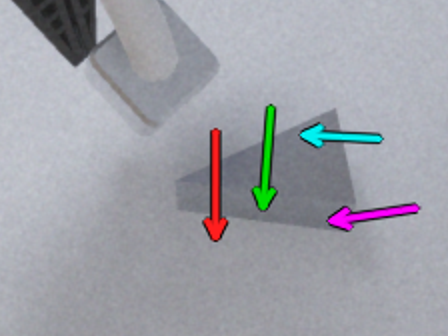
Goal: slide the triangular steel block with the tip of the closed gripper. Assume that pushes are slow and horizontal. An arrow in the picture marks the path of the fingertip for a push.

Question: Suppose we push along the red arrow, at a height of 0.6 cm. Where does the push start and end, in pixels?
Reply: From [215, 131] to [215, 237]

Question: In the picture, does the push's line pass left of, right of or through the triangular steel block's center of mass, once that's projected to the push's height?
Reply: Left of it

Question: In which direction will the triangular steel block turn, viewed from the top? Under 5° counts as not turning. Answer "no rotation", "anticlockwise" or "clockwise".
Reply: anticlockwise
